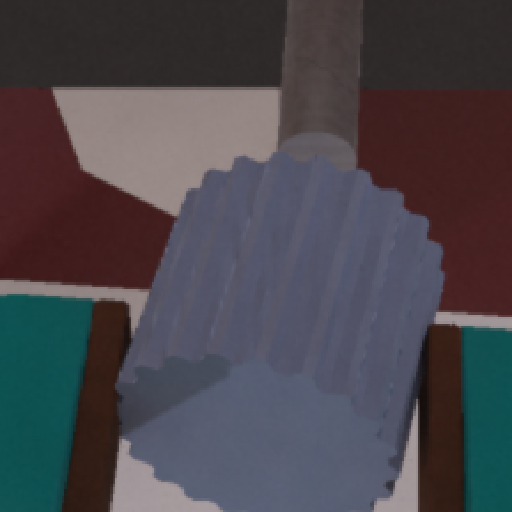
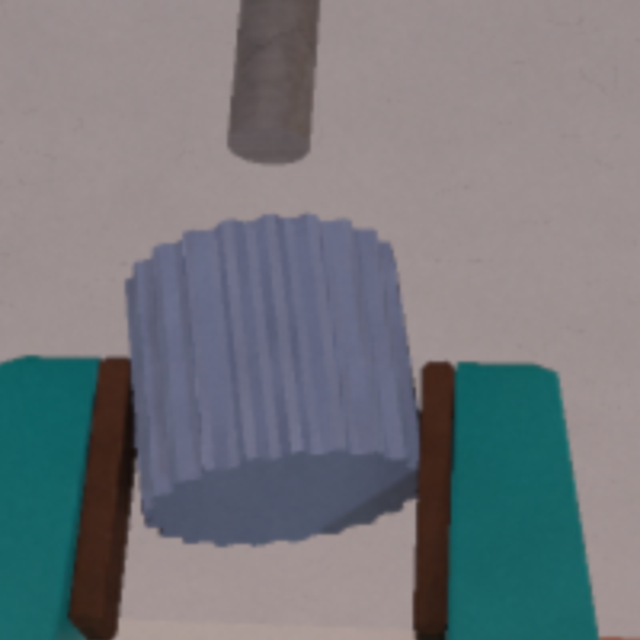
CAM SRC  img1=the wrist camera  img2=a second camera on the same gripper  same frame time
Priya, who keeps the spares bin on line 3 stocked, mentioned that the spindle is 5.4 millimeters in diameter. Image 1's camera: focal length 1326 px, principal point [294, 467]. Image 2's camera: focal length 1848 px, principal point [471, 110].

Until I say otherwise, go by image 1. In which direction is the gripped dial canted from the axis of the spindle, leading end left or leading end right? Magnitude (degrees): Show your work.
Leading end at [310, 253]
10 mm back along its center line: [272, 381]
If it were straight, that would be at [302, 385]
The difference has a component of 30.5 px left
At about 17.19 px/mm, that's 30.5 / 17.19 = 1.8 mm
Its tail end leans asin(1.8 / 10) = 10° that way, so its leading end points right
Final answer: 10 deg right
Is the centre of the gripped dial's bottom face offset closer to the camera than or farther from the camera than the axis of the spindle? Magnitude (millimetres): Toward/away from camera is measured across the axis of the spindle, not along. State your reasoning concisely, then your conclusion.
Image 1: leading end at [310, 253], spindle at [316, 161]
Image 2: leading end at [261, 275], spindle at [268, 146]
Let g be the gap along the axis, d the offset away from image 1's camera, and s the offset to the right in image 1
s ≈ -0.1 mm
In image 1 it looks 5.5 mm out along the axis: 0.72 g + 0.7 d = 5.5
In image 2 it looks 8.1 mm out along the axis: 0.89 g - 0.45 d + 0.08 s = 8.1
Solving: g = 8.6 mm, d = -1.0 mm
Final answer: 1.0 mm closer
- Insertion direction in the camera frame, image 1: [0.05, -0.85, 0.52]
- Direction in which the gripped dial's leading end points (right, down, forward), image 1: [0.23, -0.83, 0.51]
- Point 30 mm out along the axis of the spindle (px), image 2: [229, 615]
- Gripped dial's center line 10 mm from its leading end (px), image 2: [278, 426]
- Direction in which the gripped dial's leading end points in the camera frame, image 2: [-0.16, -0.86, 0.48]
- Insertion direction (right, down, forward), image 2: [0.02, -0.88, 0.48]
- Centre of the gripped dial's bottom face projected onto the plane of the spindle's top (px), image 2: [271, 152]
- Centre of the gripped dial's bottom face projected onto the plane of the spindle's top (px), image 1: [315, 151]
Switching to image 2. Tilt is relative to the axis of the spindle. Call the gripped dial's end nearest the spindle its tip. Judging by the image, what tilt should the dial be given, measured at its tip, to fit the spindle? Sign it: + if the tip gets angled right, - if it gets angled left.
10°
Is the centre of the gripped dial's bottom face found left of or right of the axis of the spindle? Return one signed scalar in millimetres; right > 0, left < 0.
+0.2
